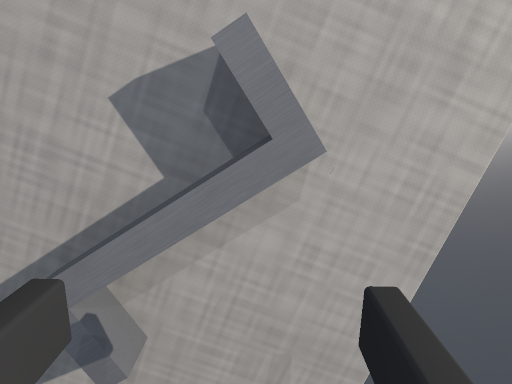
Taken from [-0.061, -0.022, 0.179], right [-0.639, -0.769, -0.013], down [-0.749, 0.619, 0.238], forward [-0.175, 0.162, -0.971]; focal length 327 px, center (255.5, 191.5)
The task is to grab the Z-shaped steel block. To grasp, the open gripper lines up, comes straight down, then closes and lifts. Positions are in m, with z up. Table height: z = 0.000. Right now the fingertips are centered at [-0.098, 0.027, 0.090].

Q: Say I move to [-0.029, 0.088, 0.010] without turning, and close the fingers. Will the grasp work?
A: No.

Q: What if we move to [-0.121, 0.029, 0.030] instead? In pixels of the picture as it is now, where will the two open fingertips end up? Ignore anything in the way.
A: [168, 271] and [348, 275]

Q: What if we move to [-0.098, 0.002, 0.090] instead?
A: [127, 261] and [428, 268]

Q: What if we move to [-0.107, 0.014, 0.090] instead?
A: [120, 303] and [412, 310]

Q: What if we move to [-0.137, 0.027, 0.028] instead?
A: [192, 290] and [368, 294]
